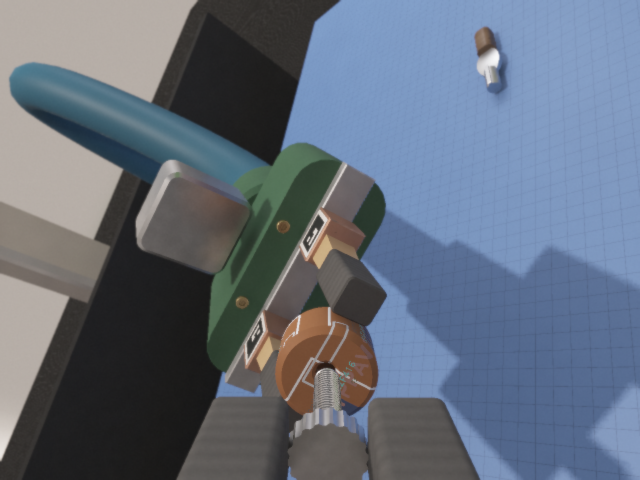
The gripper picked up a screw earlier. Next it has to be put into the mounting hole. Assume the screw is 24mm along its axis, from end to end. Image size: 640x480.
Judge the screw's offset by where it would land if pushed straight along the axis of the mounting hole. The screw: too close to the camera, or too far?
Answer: Too close
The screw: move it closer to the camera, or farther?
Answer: Farther
